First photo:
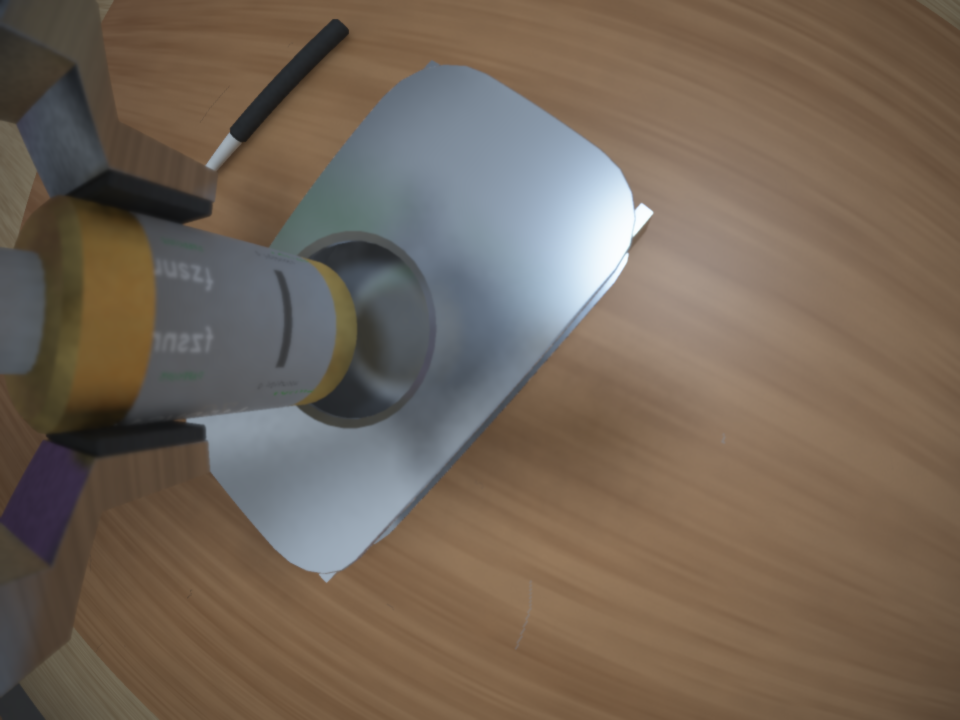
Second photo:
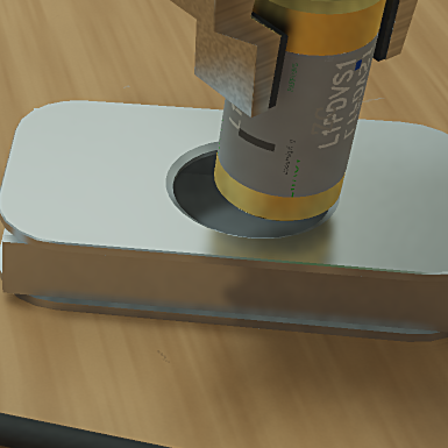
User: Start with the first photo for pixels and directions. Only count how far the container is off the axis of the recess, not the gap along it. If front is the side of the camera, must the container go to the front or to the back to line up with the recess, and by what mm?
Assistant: To the front, 7.9 mm.

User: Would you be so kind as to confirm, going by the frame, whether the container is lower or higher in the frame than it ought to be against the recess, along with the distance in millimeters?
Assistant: Lower, 1.1 mm

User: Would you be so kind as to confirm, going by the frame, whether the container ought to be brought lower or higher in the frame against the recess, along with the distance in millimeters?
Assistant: Higher, 1.1 mm

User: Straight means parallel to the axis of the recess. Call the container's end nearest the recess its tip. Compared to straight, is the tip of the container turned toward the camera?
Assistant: Yes

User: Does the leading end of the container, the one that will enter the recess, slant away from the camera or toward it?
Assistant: toward

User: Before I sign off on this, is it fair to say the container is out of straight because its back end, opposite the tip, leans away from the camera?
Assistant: Yes
